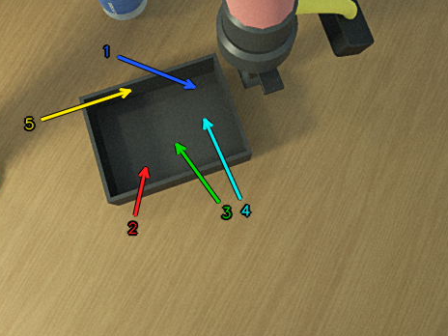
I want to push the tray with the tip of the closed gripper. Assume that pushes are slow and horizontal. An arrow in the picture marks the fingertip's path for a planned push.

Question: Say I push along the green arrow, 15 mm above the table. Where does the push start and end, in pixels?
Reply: From [218, 201] to [177, 144]

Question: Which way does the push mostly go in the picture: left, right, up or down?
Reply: up

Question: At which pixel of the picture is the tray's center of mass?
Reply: [167, 131]

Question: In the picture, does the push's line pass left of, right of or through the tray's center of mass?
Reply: Through it

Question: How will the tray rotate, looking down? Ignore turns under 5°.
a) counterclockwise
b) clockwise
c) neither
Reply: c
